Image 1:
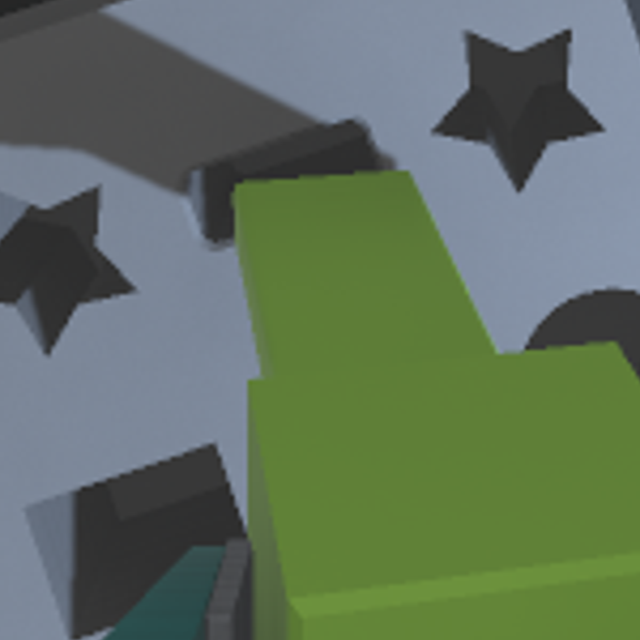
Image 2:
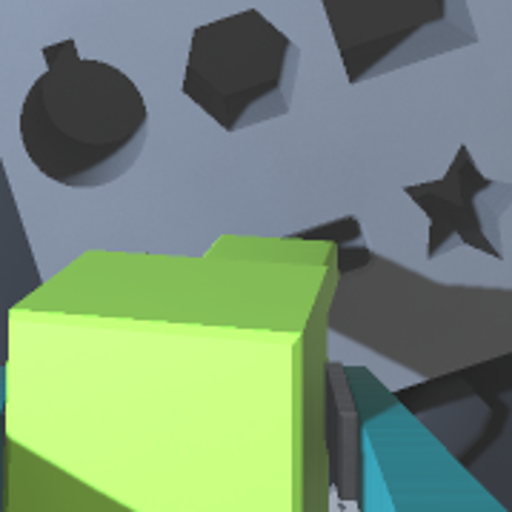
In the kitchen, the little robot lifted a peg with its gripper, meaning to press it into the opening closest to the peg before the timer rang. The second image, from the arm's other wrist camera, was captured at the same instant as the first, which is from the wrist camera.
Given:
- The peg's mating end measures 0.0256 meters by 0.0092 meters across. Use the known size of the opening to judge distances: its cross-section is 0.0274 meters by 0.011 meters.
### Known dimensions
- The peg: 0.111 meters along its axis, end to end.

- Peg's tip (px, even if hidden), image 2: (277, 259)
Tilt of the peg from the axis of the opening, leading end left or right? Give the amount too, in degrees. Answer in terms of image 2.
10° right
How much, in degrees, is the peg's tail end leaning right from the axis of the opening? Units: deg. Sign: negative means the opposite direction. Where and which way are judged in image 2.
-10
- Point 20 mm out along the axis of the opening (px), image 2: (316, 298)
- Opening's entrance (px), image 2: (305, 261)
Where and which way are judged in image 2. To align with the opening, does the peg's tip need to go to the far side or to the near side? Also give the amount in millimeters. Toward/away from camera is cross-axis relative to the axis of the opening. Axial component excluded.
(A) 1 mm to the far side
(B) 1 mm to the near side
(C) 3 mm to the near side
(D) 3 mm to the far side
D
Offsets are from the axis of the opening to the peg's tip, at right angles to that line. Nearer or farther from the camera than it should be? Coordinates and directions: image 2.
nearer
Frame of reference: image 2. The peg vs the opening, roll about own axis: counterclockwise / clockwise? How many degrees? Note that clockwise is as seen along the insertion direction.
19° clockwise
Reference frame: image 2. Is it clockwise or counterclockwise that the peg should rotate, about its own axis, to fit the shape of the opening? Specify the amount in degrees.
19° counterclockwise
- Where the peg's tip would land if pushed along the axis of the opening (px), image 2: (276, 252)
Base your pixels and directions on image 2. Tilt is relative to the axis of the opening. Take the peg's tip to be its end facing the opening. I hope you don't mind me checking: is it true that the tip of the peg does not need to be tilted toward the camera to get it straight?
No
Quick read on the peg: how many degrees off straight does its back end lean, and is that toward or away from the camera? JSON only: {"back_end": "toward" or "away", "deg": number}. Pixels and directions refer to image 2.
{"back_end": "toward", "deg": 10}
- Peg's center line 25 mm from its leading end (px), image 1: (350, 284)
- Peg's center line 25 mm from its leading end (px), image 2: (259, 290)
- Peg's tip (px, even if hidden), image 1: (323, 204)
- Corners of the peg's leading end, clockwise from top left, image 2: (222, 237), (334, 244), (335, 282), (221, 274)
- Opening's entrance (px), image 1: (281, 182)
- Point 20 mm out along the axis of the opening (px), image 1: (266, 226)
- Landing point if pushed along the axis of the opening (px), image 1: (326, 195)
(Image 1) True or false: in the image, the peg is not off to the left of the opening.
True
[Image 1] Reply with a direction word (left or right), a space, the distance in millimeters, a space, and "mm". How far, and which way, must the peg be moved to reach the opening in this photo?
left 7 mm
